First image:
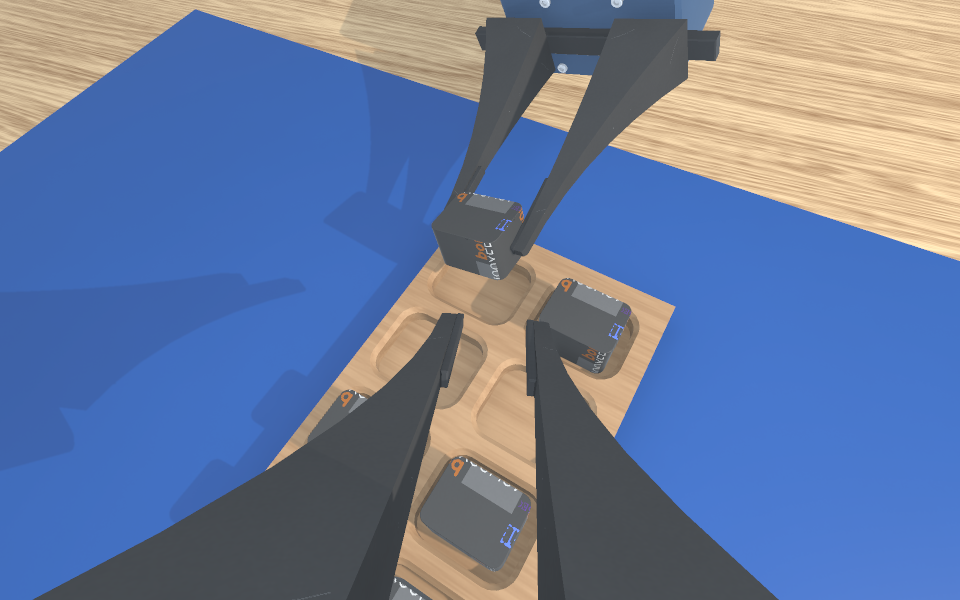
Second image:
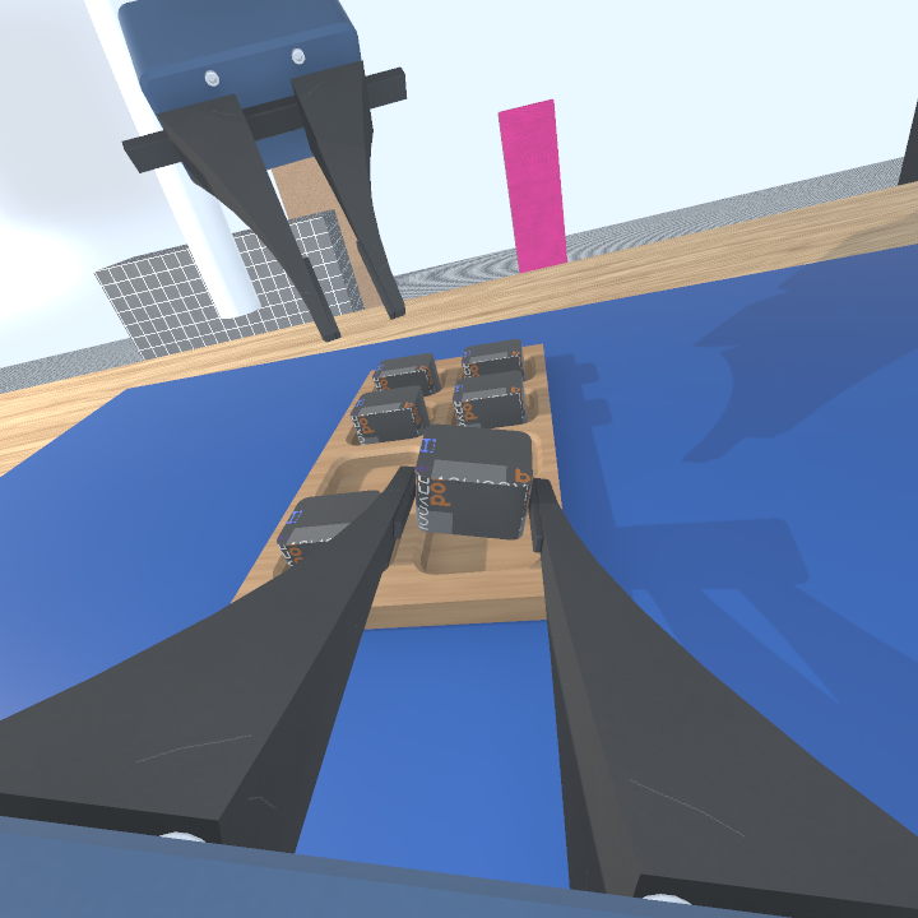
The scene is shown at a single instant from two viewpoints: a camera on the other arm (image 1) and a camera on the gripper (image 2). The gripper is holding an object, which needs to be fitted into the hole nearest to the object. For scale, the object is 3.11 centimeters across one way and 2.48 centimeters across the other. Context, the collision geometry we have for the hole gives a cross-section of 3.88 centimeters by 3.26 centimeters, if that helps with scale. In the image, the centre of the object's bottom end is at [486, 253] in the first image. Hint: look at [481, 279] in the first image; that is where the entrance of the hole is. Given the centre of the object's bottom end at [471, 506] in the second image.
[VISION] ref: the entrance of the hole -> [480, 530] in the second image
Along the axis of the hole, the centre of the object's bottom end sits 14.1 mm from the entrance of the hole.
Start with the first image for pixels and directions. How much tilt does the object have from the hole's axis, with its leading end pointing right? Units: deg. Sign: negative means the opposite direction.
10

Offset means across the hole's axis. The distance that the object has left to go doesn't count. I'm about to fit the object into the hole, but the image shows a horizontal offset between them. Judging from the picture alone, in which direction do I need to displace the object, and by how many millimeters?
Left, 2.7 mm.

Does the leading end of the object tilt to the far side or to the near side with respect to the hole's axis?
near side

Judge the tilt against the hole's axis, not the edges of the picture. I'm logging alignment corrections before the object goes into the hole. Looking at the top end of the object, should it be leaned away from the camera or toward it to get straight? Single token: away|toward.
toward

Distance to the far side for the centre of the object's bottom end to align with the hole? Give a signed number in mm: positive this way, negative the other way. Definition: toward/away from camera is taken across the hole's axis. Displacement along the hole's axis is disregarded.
-4.2

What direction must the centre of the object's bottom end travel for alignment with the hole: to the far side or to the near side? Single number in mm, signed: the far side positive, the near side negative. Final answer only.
-4.2
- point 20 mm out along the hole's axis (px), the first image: [479, 253]
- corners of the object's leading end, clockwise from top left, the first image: [471, 227], [532, 242], [502, 282], [441, 263]
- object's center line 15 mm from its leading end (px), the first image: [478, 226]
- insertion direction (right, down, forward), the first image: [0.04, 0.50, 0.86]
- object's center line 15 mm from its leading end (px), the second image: [474, 467]
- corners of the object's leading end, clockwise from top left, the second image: [426, 475], [522, 484], [523, 541], [414, 531]
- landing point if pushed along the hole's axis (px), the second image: [480, 540]
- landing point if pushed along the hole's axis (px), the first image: [487, 271]
